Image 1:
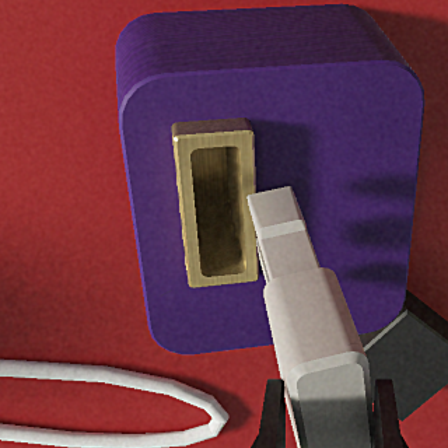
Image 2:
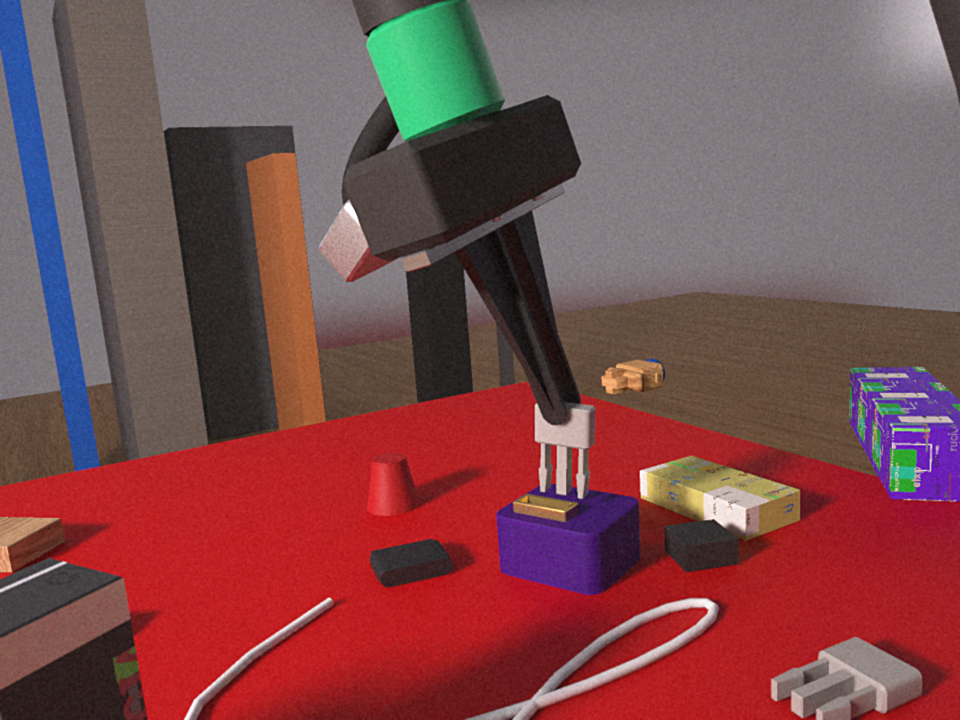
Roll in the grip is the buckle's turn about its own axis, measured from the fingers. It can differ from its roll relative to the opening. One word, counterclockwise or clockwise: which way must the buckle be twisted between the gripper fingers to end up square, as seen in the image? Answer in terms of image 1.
clockwise

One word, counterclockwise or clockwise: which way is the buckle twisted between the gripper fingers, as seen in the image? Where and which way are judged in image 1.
counterclockwise

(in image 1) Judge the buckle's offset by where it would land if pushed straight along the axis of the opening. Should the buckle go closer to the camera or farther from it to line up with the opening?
Closer

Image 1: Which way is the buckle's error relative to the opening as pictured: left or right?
Right

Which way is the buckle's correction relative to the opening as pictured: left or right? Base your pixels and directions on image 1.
Left

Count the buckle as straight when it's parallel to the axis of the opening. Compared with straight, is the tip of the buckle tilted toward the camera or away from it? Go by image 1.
The tip is tilted 3.7° toward the camera.

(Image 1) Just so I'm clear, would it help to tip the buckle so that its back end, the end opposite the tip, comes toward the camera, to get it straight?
Yes

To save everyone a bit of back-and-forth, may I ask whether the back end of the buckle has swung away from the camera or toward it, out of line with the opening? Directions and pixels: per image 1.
Away

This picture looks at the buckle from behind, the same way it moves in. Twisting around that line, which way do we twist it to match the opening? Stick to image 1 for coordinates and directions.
Clockwise.
